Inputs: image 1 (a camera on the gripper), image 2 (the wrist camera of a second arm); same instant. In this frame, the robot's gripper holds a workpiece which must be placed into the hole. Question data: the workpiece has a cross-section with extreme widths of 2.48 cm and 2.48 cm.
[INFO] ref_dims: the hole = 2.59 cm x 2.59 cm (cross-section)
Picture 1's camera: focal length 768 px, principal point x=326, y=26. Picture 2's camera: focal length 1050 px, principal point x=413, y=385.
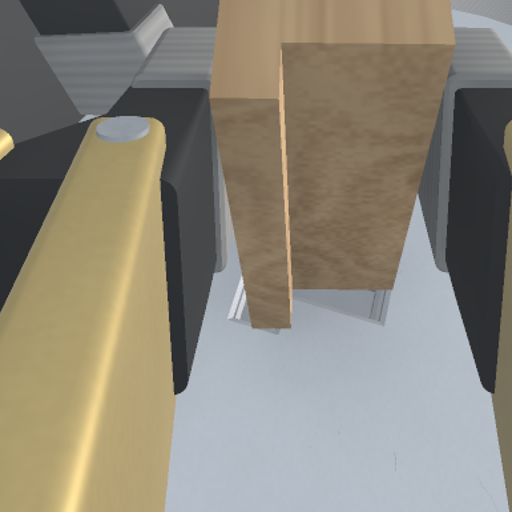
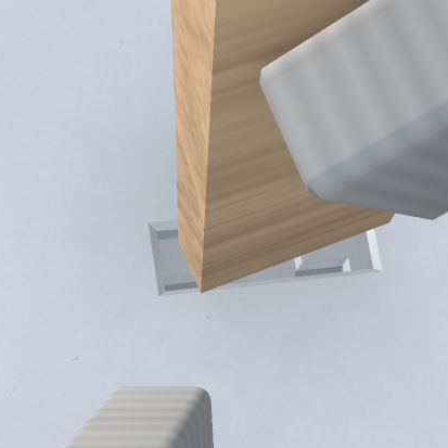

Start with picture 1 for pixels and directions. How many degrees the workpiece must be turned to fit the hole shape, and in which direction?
15° clockwise

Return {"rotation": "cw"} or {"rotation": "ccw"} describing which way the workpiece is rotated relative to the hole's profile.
{"rotation": "ccw"}

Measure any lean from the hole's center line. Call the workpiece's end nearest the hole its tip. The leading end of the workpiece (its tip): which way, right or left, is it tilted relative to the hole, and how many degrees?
Right, 6°

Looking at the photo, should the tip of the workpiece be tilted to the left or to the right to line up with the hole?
To the left.

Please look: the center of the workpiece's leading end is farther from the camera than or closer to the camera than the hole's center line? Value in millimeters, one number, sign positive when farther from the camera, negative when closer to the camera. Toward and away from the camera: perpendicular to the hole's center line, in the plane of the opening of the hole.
0.1
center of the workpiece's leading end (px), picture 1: x=323, y=258
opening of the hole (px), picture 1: x=321, y=267
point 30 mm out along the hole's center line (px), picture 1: x=341, y=204
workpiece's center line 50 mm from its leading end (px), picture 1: x=330, y=117
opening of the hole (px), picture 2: x=256, y=181
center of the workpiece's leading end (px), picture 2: x=257, y=165
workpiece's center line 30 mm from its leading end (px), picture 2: x=277, y=47
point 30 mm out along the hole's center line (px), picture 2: x=273, y=45
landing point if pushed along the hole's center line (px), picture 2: x=255, y=181
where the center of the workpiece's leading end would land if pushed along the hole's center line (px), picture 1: x=320, y=267

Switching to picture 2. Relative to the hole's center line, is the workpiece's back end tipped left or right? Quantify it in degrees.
right, 1°

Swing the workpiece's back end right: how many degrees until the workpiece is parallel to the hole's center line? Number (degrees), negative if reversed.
-1
